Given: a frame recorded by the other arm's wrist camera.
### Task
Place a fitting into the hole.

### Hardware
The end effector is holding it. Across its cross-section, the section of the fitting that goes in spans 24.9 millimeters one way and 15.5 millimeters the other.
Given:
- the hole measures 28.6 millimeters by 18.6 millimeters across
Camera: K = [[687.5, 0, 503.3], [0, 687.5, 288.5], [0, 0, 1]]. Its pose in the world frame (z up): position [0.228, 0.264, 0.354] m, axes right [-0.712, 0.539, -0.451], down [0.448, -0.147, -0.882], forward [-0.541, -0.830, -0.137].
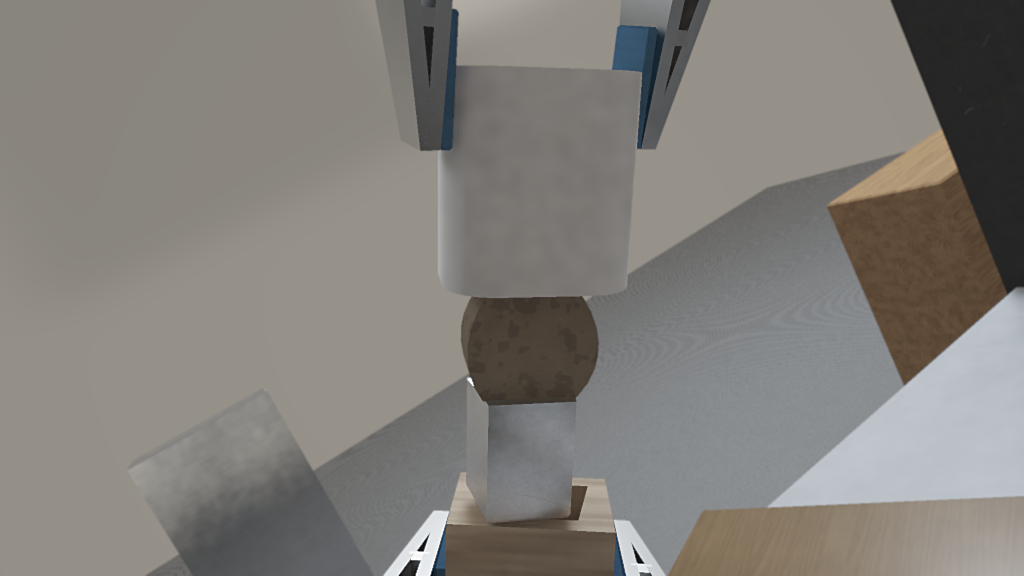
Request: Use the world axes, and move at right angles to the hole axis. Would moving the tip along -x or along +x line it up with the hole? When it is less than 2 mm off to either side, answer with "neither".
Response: -x
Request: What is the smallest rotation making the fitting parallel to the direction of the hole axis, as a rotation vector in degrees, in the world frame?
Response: [4, -3, 3]
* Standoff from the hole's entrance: 2 mm
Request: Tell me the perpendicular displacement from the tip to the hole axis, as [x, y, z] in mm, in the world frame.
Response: [-4.8, -2.7, -1.2]
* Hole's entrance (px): [531, 499]
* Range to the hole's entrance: 17.5 cm
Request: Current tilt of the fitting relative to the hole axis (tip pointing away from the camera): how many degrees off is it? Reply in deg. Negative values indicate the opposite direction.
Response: 5.9
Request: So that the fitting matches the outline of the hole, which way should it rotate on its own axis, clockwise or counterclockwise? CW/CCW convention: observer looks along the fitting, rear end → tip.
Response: Clockwise
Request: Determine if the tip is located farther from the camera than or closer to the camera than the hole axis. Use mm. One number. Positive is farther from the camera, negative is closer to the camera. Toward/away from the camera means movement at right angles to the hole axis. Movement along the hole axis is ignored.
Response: -5
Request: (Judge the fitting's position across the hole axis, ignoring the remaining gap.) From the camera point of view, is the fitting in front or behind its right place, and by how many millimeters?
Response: In front, 5 mm
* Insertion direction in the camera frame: [-0.03, 0.99, 0.15]
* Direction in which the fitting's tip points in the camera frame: [-0.02, 0.97, 0.26]
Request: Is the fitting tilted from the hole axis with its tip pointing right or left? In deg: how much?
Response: 0.2 degrees left
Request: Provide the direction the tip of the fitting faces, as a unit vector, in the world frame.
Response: [0.31, -0.37, -0.88]
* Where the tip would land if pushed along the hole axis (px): [521, 509]
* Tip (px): [522, 502]
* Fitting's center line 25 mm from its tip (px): [525, 404]
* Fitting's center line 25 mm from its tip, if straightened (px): [525, 400]
